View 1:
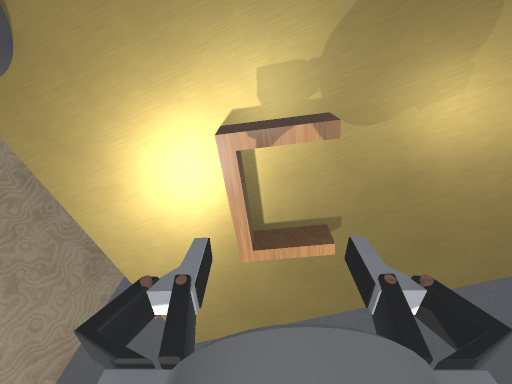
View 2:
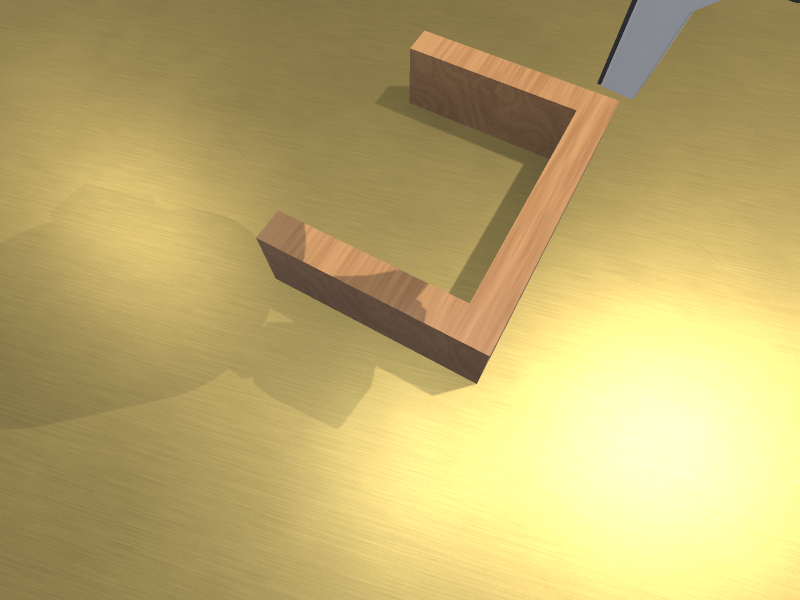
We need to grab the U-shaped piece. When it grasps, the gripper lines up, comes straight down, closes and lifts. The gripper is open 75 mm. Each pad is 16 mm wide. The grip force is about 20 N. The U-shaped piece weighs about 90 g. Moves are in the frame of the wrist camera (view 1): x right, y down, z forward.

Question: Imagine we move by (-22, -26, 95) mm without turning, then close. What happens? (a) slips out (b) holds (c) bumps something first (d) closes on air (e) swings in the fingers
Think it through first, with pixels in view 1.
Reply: Open fingertips: (207, 198) and (285, 197)
Their height above the table: 23 mm
Way in: clear.
The fingers overlap it by 10 mm from their tips.
Width at the pads: 15 mm
Once gripped, the pads press on it head-on.
Weight: about 90 g
Center of mass: (266, 195), 27 mm horizontally from the middle of where it's gripped
The pads can hold that.
Answer: b

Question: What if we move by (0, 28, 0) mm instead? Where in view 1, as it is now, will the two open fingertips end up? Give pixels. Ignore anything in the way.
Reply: (211, 299) and (346, 299)

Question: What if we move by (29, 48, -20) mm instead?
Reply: (263, 361) and (424, 361)

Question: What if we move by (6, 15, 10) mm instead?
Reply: (223, 269) and (349, 269)

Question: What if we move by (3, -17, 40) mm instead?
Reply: (226, 212) and (329, 211)

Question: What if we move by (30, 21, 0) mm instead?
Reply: (264, 286) and (400, 286)

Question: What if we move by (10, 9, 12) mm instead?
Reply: (231, 258) and (354, 257)

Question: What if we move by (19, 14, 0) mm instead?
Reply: (245, 274) and (381, 273)

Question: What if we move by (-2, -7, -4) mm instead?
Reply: (205, 237) and (345, 236)
